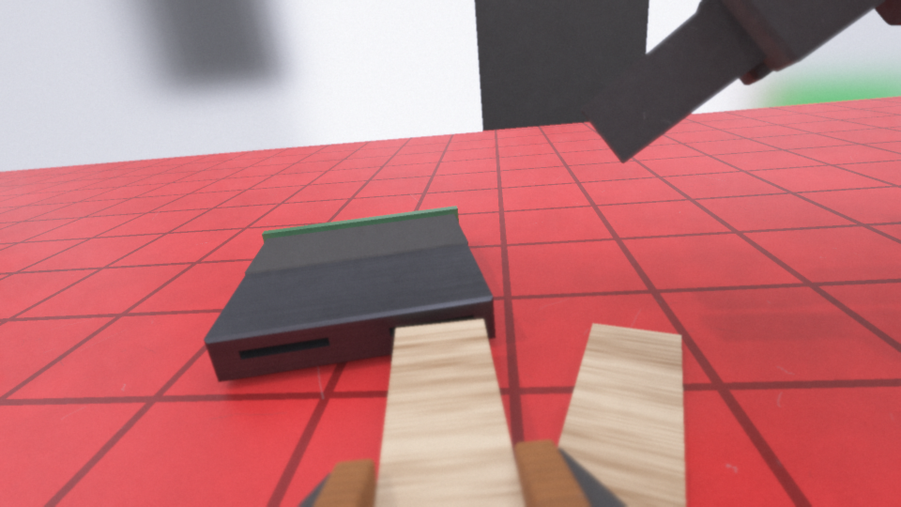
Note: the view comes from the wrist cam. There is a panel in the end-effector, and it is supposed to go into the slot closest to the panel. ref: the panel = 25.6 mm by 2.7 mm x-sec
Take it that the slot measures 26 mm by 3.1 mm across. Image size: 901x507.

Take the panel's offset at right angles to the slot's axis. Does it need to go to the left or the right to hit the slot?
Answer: left
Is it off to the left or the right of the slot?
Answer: right
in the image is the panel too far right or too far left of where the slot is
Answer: too far right
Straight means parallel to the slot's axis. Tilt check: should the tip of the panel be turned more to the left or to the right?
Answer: left
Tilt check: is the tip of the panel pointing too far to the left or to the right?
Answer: right
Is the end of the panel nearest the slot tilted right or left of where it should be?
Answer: right
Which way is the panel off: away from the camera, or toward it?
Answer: toward
